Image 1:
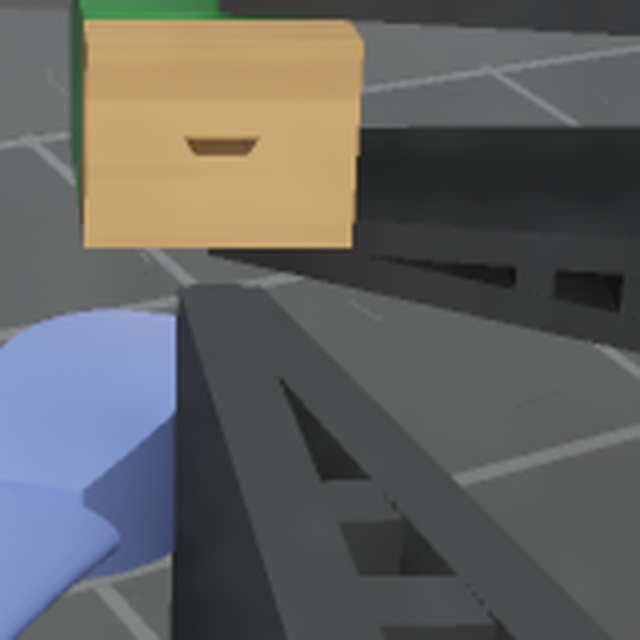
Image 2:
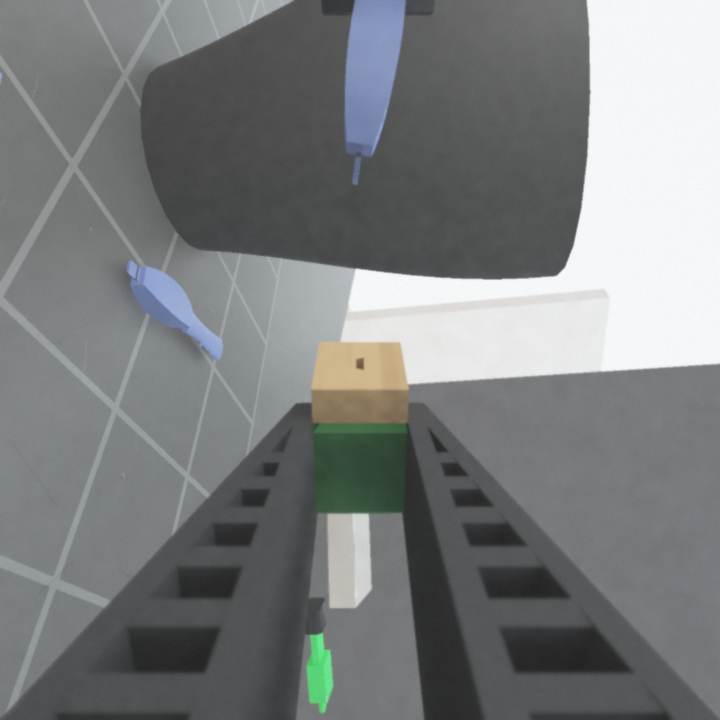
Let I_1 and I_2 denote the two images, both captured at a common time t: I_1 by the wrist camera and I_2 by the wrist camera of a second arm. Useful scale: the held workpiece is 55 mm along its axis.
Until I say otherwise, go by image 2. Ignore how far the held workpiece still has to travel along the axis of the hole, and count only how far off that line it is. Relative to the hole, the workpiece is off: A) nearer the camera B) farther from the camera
B
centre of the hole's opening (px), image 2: [360, 363]
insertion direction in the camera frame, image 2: [0.00, 0.91, 0.42]
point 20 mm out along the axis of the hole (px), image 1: [261, 265]
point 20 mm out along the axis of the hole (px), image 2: [360, 236]
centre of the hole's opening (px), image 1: [221, 147]
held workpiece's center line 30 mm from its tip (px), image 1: [25, 516]
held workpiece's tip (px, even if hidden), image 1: [201, 329]
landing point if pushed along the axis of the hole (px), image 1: [159, 158]
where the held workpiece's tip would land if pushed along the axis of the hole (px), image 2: [355, 353]
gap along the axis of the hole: 27.0 mm

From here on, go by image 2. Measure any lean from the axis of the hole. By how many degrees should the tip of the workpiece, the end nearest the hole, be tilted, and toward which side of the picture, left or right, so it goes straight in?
9° to the right
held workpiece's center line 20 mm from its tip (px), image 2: [375, 37]

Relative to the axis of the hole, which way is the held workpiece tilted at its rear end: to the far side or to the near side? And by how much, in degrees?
far side, 20°
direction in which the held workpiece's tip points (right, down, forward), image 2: [-0.15, 0.99, 0.08]
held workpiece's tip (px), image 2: [354, 181]

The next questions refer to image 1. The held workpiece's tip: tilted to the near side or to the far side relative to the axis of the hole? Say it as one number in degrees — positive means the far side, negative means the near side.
+14

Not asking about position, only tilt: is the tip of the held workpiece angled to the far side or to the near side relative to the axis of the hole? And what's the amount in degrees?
far side, 14°
